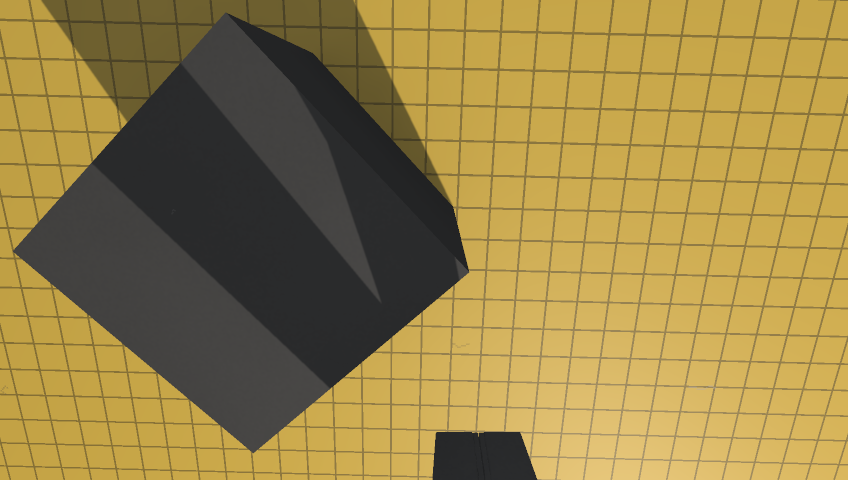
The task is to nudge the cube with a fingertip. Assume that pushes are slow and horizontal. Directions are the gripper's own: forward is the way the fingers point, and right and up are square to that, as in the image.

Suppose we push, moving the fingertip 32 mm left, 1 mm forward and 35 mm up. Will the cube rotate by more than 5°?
No

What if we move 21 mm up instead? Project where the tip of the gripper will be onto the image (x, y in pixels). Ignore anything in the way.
(479, 381)

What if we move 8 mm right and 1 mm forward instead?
(514, 462)

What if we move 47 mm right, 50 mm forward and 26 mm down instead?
(599, 413)
